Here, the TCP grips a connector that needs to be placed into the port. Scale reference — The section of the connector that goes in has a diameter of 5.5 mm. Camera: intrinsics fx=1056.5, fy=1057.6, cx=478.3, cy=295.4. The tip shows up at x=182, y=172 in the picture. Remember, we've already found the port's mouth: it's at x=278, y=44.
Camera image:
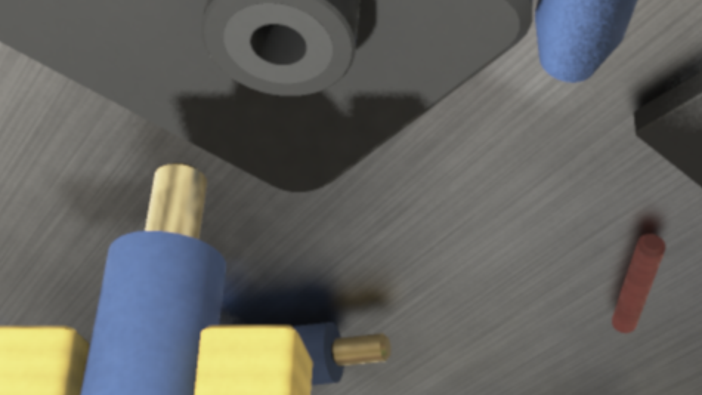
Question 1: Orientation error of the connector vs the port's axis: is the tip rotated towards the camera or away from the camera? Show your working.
If it were straight, the connector would be seen about 52° from end-on
It's seen about 57° from end-on
Its rear end leans 57 - 52 = 5° away from the camera, so its tip points towards the camera
Answer: towards

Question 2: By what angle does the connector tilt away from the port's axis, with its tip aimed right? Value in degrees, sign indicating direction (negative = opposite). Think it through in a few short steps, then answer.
Tip at x=182, y=172
20 mm back along its center line: x=155, y=338
If it were straight, that would be at x=149, y=330
The difference has a component of 7.2 px right
At about 10.49 px/mm, that's 7.2 / 10.49 = 0.7 mm
Its rear end leans asin(0.7 / 20) = 2° that way, so its tip points left
Answer: -2

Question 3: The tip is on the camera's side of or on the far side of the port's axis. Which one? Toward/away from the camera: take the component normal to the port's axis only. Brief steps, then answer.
Tip at x=182, y=172, port at x=278, y=44
Gap along the axis ≈ 12.0 mm
Pushed straight in, it lands at x=199, y=91
Its miss has a component of 63.8 px away from the camera
Scale that way ≈ 6.23 px/mm
Offset = 63.8 / 6.23 = 10.2 mm
Answer: far side
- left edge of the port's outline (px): x=250, y=37
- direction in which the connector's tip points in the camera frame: [0.00, -0.88, 0.47]
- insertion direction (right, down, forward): [0.01, -0.84, 0.54]
